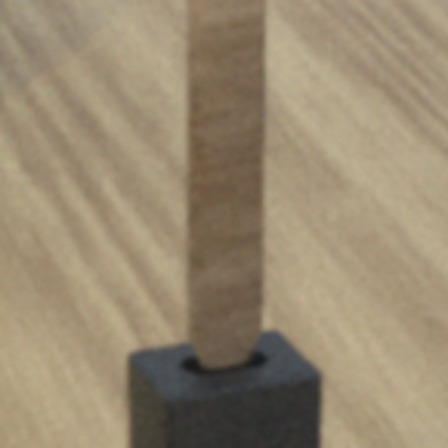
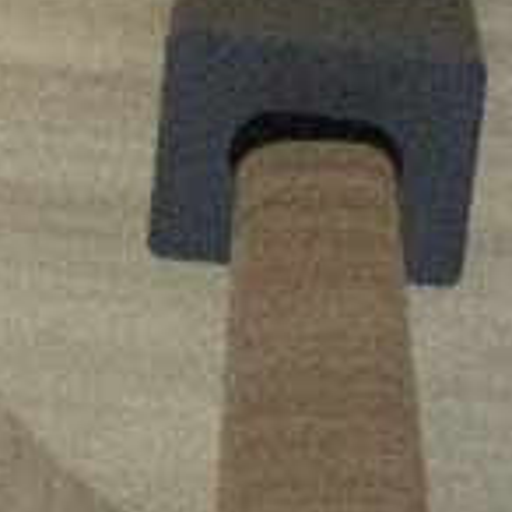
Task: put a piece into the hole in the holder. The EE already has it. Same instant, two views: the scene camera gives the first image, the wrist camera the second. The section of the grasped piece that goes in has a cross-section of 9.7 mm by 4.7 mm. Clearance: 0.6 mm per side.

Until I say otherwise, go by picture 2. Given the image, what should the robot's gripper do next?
Turn the piece 6.6° clockwise, as seen from its rear end. Then push it straight in.
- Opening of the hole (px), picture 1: (224, 361)
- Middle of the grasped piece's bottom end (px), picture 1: (224, 360)
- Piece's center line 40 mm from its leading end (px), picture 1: (226, 39)
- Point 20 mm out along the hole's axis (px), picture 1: (225, 204)
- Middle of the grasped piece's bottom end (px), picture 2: (315, 163)
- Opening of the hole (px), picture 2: (315, 161)
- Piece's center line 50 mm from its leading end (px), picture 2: (320, 465)
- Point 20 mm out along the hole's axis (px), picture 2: (316, 264)
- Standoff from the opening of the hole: 0.2 mm
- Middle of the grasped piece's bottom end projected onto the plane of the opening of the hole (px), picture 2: (315, 162)
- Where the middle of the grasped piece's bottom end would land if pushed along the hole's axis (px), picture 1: (224, 362)
